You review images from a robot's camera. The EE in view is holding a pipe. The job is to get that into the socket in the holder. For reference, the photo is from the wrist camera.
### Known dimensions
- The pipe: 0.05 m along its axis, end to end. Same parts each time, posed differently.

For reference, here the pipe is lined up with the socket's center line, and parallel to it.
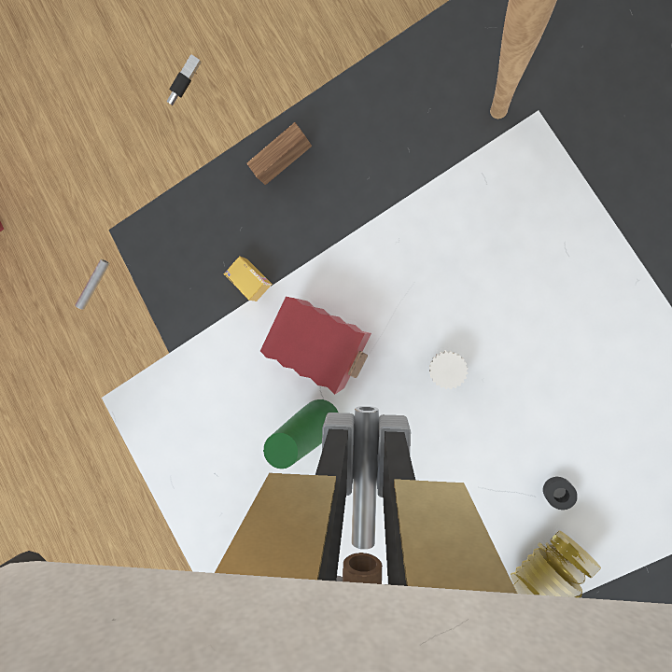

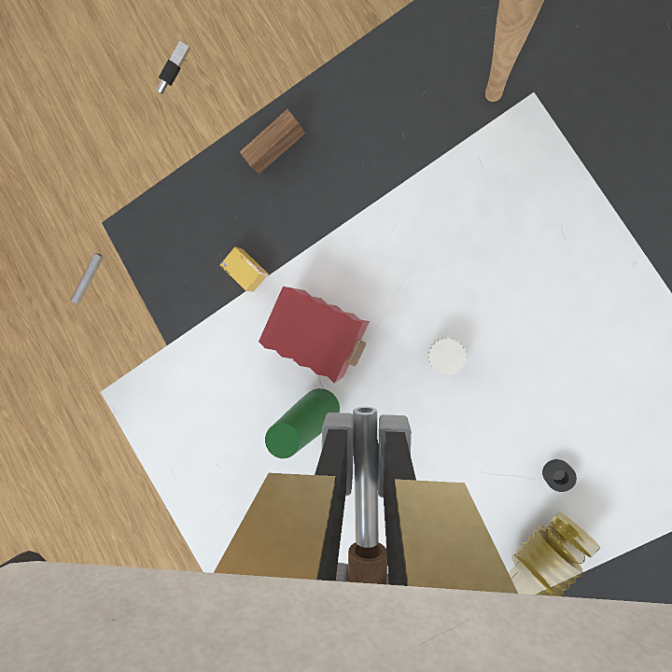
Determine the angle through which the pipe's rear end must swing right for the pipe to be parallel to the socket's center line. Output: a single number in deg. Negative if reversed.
1.2
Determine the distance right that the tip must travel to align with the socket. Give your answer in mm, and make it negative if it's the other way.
0.3
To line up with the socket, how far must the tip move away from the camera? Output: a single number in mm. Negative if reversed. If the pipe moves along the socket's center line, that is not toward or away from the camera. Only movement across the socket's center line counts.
0.1
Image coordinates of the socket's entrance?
(367, 550)
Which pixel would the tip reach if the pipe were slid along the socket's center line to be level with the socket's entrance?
(367, 550)
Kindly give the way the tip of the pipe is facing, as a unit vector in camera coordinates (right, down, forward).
[0.02, 0.99, 0.16]

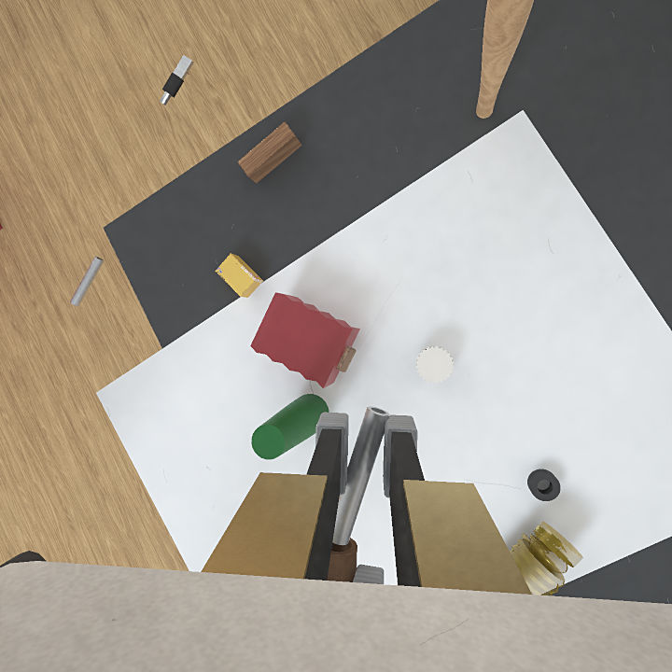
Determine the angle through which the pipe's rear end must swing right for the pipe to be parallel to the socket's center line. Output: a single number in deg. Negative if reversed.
-15.6
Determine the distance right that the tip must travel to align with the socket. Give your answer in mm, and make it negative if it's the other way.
0.4
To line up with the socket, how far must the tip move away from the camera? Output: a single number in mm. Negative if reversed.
6.8
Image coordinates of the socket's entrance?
(338, 544)
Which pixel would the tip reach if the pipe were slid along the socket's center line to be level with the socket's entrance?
(337, 554)
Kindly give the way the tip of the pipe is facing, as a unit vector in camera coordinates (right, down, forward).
[-0.29, 0.95, 0.12]

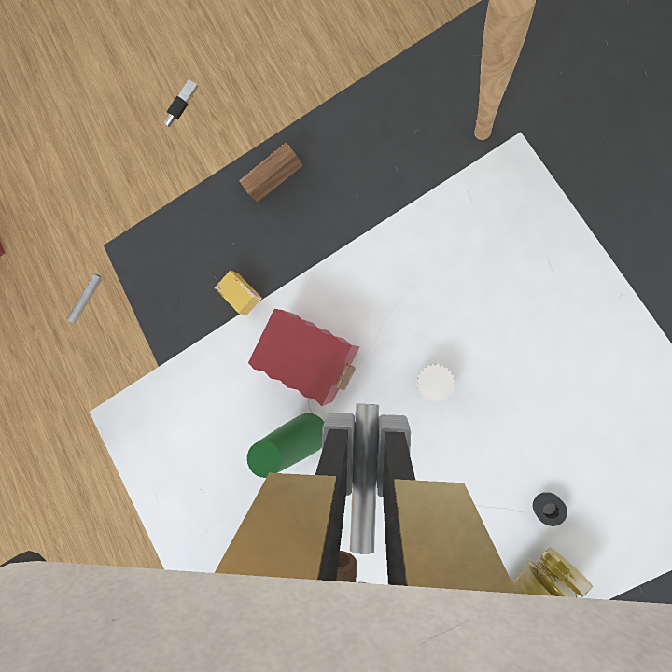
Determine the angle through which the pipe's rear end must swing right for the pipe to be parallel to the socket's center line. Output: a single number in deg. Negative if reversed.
-0.8
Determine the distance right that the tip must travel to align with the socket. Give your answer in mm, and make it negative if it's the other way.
-8.8
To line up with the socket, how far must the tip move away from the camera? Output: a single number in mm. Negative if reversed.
6.1
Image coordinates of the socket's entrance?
(336, 559)
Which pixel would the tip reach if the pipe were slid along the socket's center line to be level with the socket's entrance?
(361, 570)
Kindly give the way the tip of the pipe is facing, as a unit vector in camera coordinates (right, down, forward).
[-0.05, 0.99, -0.16]

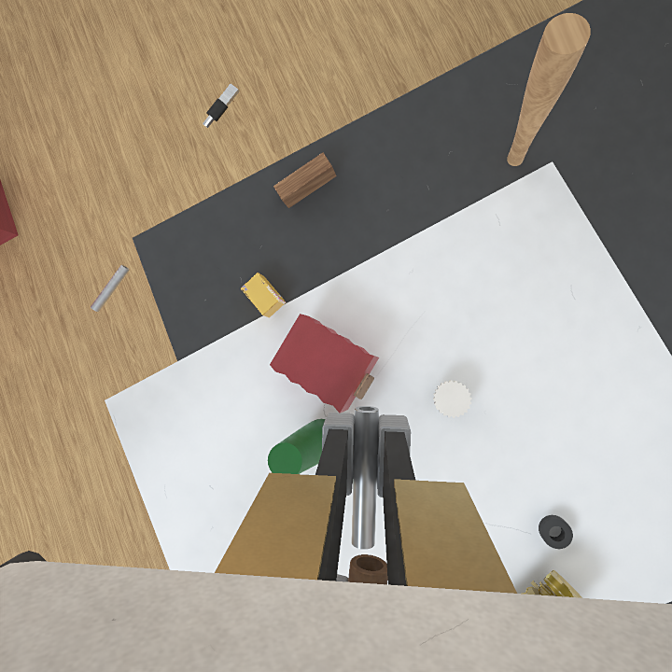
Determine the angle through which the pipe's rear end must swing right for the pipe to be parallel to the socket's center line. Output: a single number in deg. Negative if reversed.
4.4
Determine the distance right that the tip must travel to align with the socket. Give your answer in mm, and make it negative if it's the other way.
3.2
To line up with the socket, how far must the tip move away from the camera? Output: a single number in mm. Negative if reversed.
3.3
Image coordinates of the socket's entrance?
(369, 563)
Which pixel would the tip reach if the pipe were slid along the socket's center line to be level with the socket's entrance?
(360, 566)
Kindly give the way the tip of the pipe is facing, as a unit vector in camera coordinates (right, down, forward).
[-0.02, 0.99, 0.10]

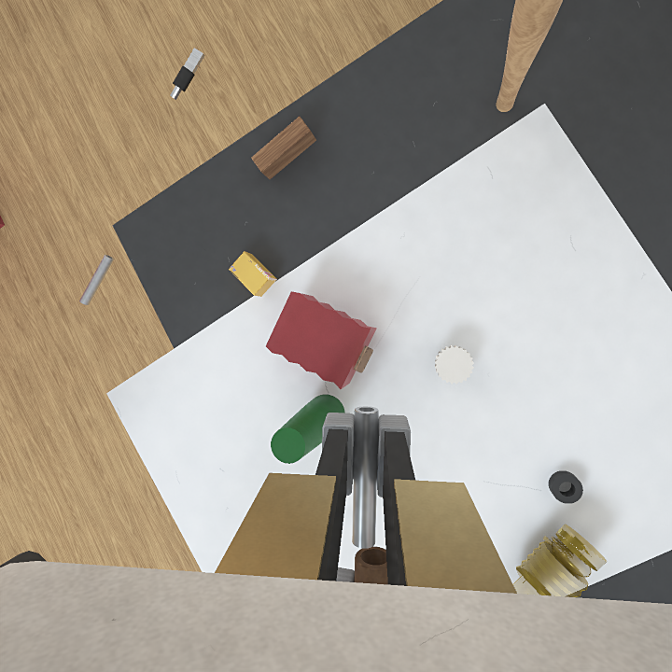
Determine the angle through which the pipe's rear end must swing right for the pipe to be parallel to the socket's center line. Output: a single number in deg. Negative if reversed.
0.2
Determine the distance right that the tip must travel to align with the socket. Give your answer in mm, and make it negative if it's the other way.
4.1
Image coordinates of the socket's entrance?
(374, 556)
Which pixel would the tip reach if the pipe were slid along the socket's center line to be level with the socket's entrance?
(363, 556)
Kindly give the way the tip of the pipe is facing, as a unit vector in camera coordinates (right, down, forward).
[-0.01, 0.99, 0.13]

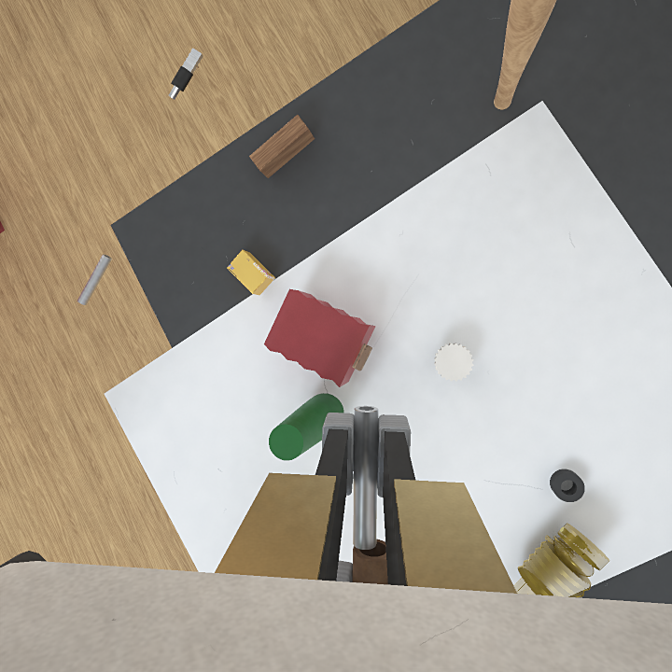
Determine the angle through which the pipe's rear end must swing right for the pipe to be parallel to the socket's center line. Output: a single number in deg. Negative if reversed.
0.5
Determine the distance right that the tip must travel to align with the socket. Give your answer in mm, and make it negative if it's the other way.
3.1
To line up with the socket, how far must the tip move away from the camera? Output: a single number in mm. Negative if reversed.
-1.3
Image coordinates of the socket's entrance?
(373, 548)
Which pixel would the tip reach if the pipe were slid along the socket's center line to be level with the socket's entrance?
(364, 546)
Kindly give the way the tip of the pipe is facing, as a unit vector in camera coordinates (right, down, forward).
[-0.01, 1.00, 0.09]

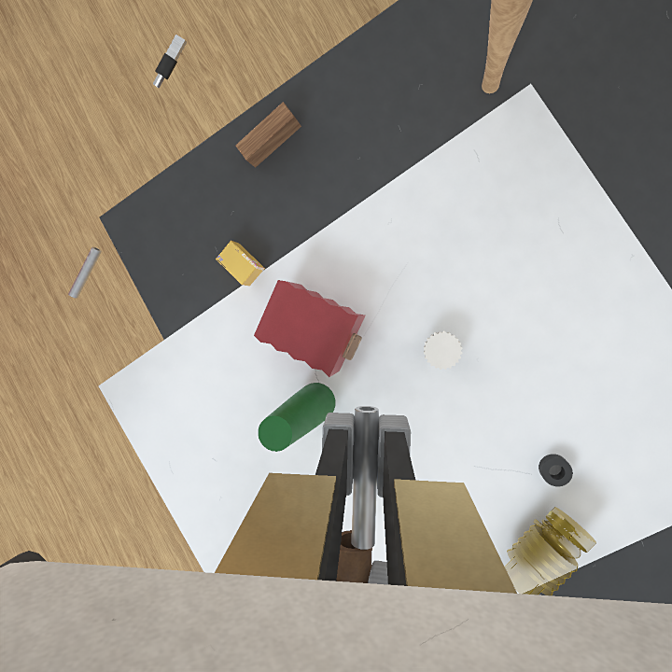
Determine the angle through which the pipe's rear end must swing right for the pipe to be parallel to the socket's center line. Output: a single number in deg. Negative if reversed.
-1.2
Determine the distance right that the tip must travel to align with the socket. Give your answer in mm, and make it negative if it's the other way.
-3.9
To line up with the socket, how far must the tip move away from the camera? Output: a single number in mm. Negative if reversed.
1.8
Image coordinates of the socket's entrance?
(352, 540)
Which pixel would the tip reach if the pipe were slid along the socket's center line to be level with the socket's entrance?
(363, 543)
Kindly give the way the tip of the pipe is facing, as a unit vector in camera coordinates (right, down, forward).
[-0.02, 0.99, 0.10]
